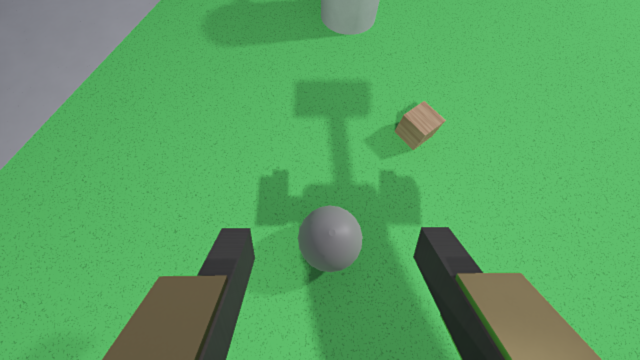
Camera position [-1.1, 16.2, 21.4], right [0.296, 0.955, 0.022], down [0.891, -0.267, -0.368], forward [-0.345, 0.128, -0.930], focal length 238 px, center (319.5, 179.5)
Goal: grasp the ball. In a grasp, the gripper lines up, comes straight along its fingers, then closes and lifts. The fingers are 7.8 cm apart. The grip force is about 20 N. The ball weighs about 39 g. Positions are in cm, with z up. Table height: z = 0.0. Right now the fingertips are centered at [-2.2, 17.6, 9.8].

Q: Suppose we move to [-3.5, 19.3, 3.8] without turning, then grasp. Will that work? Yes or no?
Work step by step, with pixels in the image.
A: Open fingertips: [292, 228] and [397, 228]
Their height above the table: 3.8 cm
Way in: clear.
The fingers overlap it by 2.0 cm from their tips.
Width at the pads: 4.6 cm
Once gripped, the pads press on it about 15° from head-on.
Weight: about 39 g
Center of mass: [329, 237]
The pads can hold that.
Answer: Yes

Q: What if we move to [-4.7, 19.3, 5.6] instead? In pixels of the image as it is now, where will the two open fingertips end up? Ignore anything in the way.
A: [285, 207] and [399, 206]

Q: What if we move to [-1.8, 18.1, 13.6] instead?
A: [243, 234] and [479, 233]

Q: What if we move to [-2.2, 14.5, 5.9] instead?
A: [218, 265] and [346, 264]

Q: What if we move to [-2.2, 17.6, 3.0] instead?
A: [275, 253] and [380, 252]

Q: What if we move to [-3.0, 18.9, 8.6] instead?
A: [280, 224] and [423, 223]

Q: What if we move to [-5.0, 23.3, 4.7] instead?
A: [337, 191] and [441, 190]

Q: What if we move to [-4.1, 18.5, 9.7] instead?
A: [264, 200] and [415, 200]
